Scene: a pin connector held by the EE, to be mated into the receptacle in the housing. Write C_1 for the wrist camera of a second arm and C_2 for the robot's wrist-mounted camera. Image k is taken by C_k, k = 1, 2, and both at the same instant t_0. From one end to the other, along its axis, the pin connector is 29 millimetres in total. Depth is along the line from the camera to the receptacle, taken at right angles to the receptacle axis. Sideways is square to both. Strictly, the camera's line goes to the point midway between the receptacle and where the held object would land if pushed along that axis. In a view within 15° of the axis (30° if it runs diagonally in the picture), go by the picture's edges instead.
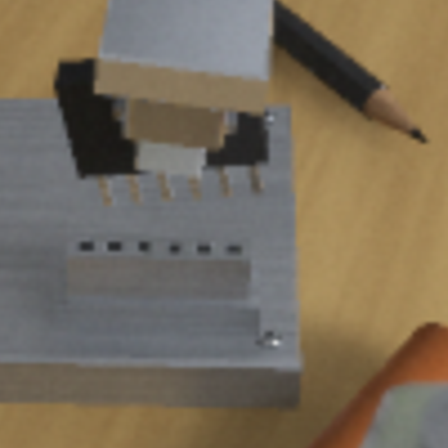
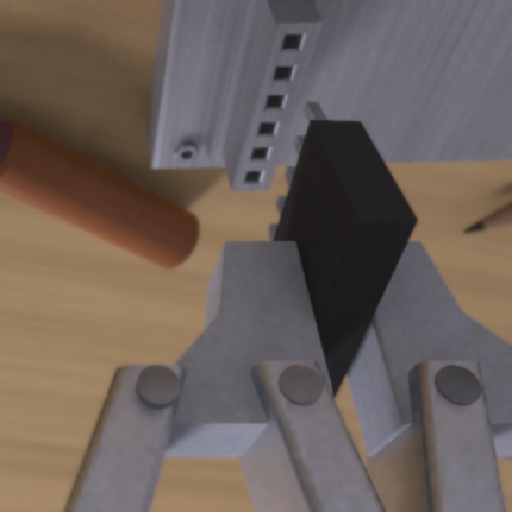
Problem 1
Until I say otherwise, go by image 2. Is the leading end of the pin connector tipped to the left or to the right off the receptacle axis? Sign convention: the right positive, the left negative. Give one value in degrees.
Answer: -3

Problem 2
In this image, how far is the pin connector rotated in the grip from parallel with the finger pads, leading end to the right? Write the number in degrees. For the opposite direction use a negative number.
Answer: 2

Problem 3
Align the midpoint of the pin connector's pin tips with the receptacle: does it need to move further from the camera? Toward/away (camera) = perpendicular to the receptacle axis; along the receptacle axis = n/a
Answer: no

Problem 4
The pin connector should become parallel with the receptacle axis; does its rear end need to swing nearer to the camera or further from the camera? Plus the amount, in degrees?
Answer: further, 10°

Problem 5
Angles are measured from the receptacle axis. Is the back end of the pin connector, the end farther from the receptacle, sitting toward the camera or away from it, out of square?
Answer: Toward the camera

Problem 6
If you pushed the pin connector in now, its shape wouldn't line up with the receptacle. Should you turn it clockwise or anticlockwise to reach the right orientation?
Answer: Turn it anticlockwise.

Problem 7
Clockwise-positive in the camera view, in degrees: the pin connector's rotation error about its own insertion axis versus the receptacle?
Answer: 3°
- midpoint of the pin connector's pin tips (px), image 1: (182, 197)
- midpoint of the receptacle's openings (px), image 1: (158, 246)
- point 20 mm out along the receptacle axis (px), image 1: (159, 157)
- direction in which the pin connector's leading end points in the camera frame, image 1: [0.09, 0.73, 0.68]
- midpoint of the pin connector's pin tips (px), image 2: (286, 185)
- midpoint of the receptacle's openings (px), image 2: (271, 116)
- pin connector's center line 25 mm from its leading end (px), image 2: (333, 305)
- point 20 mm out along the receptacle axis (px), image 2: (301, 215)
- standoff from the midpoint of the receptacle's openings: 10.6 mm
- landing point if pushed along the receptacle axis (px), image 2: (272, 136)
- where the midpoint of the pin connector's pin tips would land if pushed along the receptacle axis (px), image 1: (182, 243)

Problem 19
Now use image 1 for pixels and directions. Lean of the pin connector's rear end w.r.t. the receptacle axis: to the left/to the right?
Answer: left

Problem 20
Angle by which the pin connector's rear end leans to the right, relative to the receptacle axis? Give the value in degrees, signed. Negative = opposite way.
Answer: -10
